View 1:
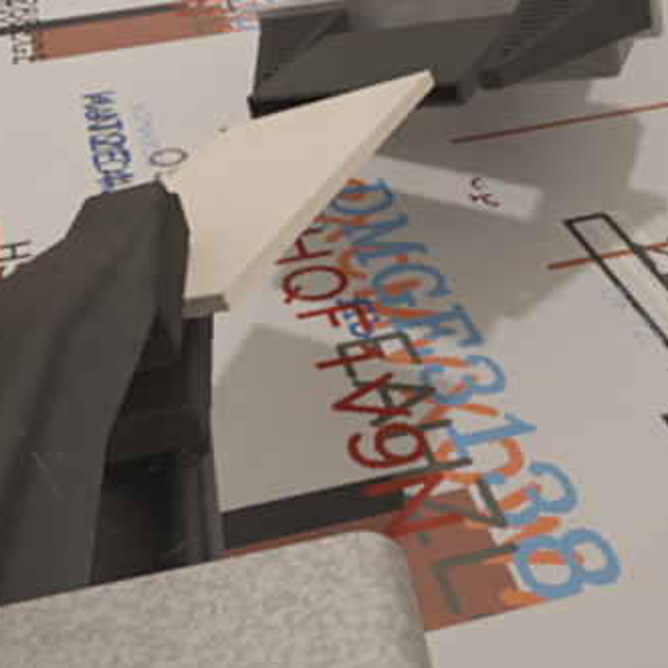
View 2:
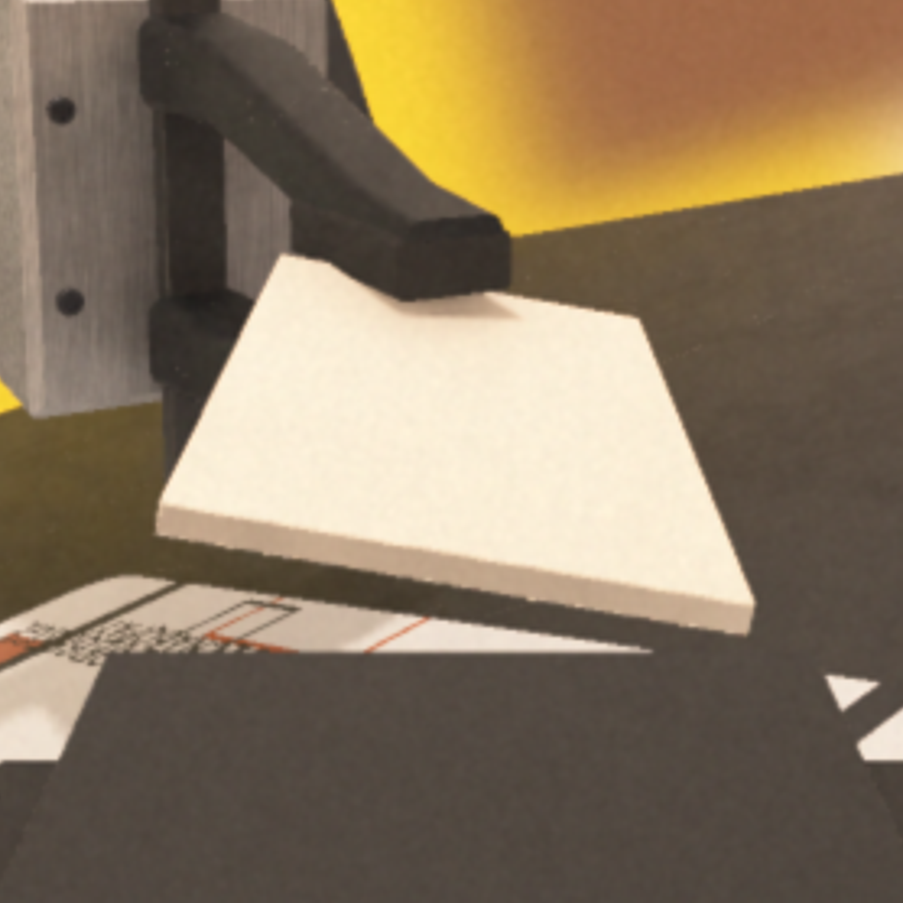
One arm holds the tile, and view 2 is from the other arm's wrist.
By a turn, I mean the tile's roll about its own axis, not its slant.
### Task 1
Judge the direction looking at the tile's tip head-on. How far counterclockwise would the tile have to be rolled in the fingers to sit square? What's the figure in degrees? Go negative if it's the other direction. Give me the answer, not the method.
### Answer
10.5

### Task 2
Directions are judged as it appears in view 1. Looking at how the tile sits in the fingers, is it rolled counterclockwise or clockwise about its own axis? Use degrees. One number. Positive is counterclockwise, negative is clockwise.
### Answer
10.5

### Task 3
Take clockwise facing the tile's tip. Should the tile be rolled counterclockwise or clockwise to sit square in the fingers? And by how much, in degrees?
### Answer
counterclockwise, 10.5 degrees

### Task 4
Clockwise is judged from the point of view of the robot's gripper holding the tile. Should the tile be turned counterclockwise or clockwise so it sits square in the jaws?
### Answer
clockwise
